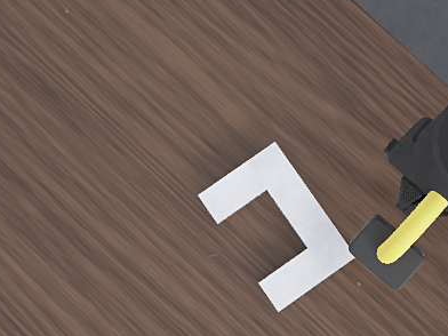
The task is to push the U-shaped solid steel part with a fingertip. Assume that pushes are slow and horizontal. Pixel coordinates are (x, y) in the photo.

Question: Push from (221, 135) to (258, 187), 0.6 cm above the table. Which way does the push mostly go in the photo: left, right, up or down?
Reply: down

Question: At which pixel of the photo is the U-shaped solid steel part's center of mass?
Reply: (283, 221)

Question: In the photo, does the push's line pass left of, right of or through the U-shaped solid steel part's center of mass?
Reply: Through it

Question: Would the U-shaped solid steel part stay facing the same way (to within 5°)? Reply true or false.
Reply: true
